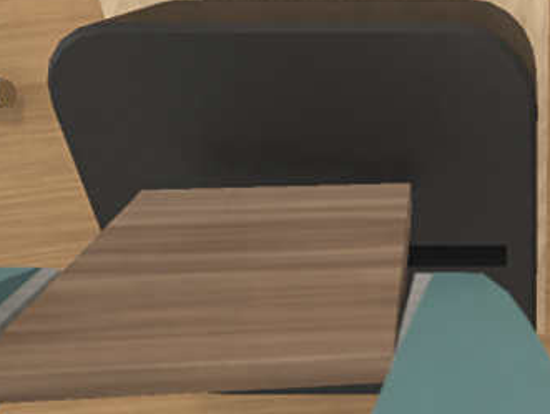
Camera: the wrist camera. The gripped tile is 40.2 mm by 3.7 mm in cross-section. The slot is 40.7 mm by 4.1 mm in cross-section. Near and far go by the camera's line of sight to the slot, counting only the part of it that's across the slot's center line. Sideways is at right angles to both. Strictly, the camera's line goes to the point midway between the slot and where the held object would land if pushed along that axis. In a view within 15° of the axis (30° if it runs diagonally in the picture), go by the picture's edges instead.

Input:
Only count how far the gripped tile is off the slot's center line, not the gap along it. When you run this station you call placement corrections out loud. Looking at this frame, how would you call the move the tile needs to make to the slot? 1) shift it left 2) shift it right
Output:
2
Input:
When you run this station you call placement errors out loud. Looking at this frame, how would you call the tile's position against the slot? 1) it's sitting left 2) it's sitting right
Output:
1
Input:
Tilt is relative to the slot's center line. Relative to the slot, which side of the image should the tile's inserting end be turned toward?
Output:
Right
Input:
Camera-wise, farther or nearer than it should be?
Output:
Nearer
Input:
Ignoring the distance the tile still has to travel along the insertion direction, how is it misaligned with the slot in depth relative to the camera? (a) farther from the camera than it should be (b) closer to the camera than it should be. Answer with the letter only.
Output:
b
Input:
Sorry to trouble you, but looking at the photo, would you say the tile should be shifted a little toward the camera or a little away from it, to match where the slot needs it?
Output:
away
